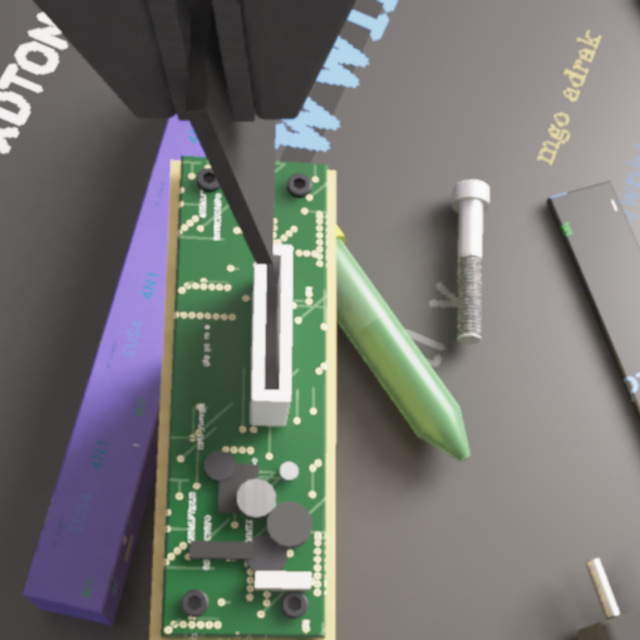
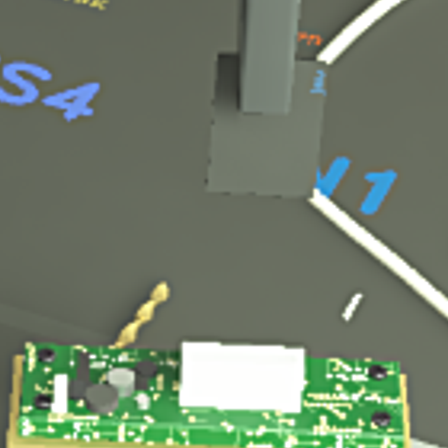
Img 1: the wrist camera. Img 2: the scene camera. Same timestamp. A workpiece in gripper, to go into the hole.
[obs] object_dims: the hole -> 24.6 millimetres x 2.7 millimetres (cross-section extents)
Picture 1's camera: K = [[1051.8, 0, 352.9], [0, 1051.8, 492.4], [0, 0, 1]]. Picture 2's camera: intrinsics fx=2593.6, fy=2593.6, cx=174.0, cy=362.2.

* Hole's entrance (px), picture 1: [273, 321]
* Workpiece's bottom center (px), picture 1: [267, 179]
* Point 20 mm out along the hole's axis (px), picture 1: [279, 268]
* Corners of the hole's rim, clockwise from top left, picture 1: [266, 253], [282, 254], [279, 390], [263, 389]
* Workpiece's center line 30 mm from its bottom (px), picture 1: [205, 18]
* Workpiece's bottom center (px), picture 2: [260, 193]
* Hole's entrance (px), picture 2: [243, 354]
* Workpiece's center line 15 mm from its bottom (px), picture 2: [266, 130]
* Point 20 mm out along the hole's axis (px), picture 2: [250, 287]
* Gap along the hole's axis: 44.3 mm
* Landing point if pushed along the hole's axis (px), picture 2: [245, 346]
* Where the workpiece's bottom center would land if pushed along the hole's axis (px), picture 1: [255, 317]
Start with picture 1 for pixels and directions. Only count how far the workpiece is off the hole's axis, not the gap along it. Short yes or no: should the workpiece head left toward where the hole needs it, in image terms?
No
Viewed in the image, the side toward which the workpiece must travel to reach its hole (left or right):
Right
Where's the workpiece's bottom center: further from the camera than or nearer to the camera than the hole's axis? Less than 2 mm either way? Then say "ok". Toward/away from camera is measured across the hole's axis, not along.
ok
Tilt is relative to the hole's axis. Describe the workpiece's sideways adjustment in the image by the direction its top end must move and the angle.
Right, 14°
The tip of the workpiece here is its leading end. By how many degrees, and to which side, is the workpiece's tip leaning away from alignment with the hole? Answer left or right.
14 degrees, right
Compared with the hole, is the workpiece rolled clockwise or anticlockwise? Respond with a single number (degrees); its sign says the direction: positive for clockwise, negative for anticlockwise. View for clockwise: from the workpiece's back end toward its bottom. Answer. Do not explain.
0
